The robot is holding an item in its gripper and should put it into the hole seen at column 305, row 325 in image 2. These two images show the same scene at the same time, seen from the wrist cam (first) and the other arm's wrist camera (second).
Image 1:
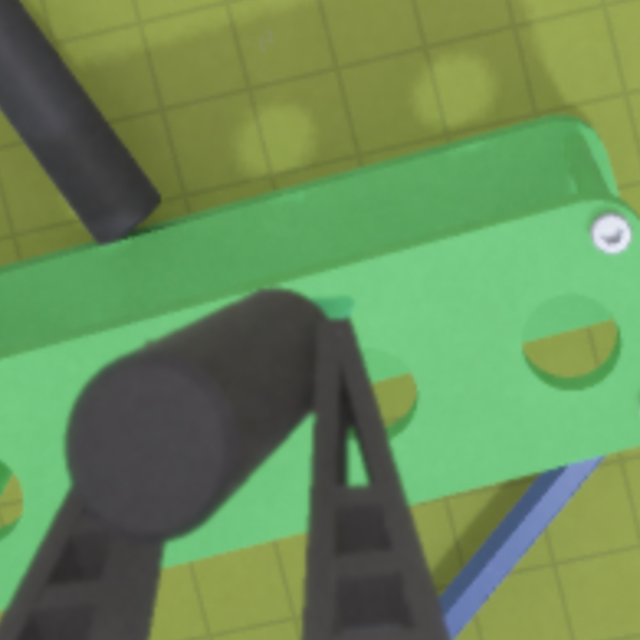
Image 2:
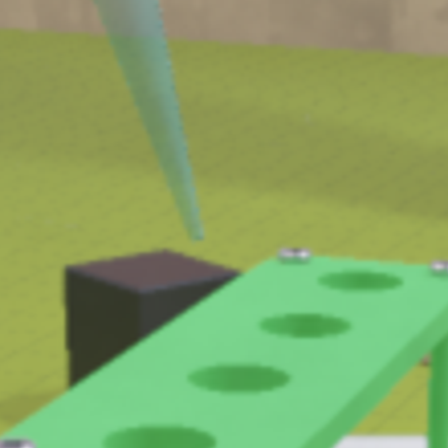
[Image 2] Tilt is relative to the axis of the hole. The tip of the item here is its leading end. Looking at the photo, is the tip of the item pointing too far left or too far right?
It's pointing too far right.
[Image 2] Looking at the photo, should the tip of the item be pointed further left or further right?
It should be pointed further left.
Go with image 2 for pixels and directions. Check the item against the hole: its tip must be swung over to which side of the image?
Left
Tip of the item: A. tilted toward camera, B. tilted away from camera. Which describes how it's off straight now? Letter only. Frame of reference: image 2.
A
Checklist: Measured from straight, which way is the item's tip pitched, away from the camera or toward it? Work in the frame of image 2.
The tip is pitched 3° toward the camera.
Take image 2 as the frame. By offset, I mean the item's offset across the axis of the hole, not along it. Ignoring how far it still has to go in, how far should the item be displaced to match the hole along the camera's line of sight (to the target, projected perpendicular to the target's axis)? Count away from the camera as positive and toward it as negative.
-9 mm
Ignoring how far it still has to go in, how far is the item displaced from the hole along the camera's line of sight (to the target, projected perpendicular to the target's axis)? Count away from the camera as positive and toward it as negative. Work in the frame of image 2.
+9 mm
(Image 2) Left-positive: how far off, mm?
18 mm
